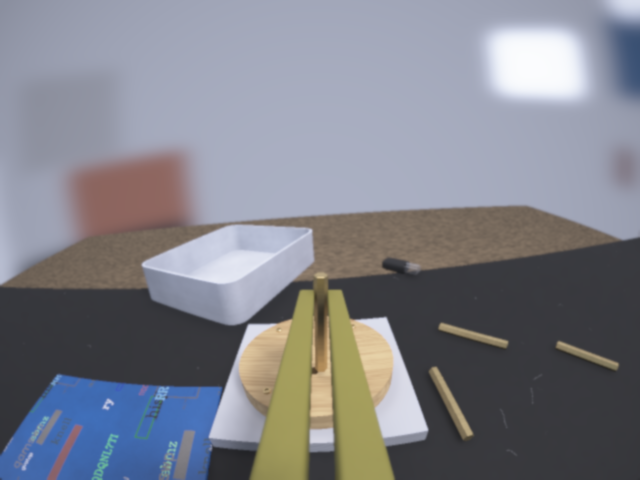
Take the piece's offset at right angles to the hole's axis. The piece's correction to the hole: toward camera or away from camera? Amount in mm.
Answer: Away from camera, 2.9 mm.
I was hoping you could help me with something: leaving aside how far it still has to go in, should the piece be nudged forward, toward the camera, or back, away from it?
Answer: back
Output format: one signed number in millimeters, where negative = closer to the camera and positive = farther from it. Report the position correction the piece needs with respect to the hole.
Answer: 2.9
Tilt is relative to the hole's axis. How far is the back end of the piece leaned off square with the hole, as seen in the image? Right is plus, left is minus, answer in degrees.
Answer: 3°
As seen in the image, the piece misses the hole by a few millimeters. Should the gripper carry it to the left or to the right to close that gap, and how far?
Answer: To the left, 4.5 mm
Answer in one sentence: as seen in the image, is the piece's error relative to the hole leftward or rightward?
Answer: Its error is rightward.
